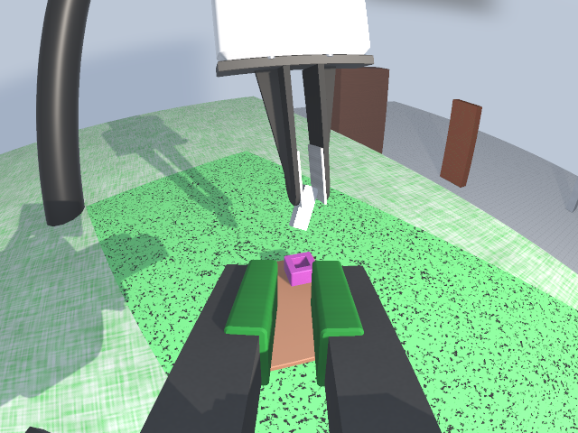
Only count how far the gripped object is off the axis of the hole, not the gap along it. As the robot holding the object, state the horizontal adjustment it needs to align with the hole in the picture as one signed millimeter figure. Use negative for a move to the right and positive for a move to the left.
-2.4 mm
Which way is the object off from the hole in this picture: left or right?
left
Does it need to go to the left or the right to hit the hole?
right
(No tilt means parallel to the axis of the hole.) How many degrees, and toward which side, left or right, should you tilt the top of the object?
16.2 degrees, left
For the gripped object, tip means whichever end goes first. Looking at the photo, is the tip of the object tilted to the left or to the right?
To the left.
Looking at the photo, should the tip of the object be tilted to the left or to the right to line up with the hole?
To the right.
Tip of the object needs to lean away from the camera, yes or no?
Yes
